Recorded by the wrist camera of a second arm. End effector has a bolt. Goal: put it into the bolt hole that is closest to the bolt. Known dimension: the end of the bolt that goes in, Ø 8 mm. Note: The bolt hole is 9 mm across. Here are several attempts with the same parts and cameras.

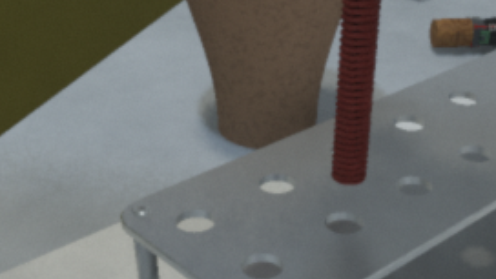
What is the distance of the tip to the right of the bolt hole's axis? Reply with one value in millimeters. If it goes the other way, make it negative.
+0.3

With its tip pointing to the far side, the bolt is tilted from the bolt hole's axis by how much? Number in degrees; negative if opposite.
-1
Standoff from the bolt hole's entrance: 10.7 mm

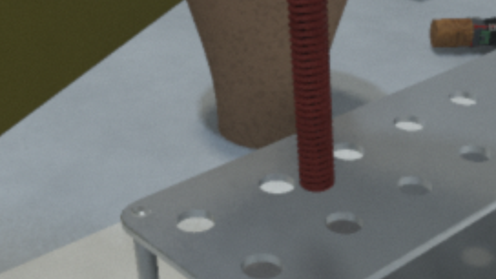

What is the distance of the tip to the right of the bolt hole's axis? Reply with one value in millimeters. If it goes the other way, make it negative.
-6.5

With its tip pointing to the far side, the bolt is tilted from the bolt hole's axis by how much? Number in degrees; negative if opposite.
+1
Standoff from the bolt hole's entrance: 10.9 mm

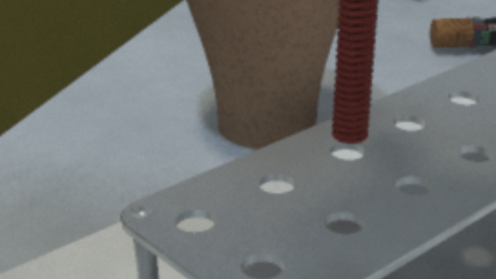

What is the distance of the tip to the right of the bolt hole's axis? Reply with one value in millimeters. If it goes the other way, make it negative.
0.0

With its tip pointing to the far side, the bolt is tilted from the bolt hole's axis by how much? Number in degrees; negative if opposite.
0
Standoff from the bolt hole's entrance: 22.2 mm

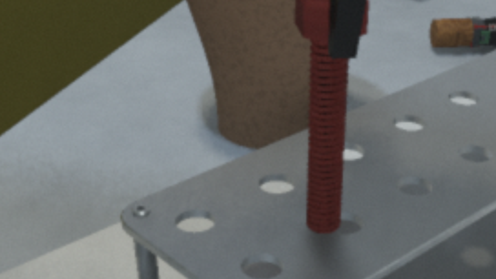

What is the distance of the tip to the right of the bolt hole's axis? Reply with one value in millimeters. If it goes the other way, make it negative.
-4.7

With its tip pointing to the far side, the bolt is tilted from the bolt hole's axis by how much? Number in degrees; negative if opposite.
+1
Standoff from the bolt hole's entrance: 0.2 mm

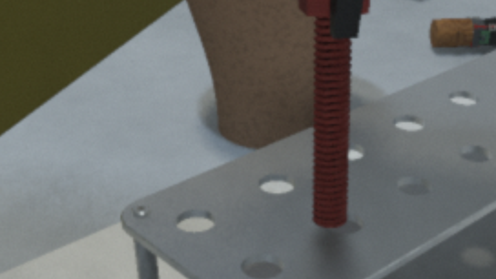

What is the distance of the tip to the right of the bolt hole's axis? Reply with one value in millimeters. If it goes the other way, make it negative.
-3.3

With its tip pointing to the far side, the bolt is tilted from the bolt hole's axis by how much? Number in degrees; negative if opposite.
-7
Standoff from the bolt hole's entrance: 2.3 mm

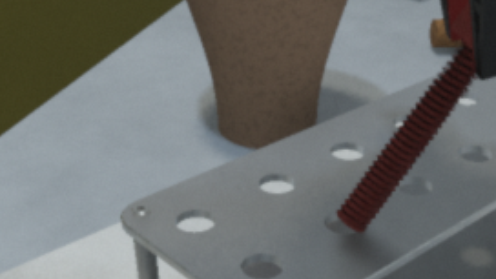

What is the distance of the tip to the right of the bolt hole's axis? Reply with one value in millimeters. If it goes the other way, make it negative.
+1.3

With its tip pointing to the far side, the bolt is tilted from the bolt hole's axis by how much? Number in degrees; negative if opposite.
-15
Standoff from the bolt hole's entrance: 2.2 mm

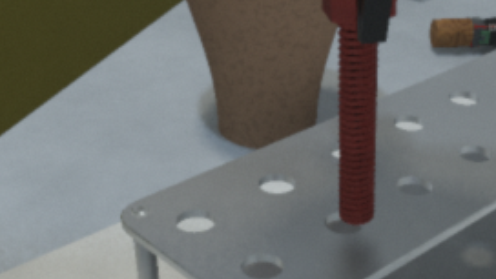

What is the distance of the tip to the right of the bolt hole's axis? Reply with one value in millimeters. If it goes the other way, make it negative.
+2.7

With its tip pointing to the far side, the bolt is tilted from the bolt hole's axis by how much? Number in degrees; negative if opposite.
+1
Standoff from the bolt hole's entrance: 4.5 mm

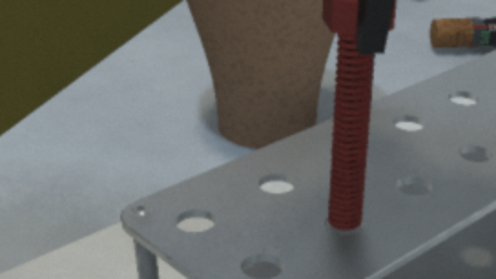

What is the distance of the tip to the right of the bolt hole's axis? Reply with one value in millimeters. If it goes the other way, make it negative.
+0.1

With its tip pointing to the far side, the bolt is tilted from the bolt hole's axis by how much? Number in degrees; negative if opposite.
0
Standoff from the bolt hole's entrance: 0.7 mm
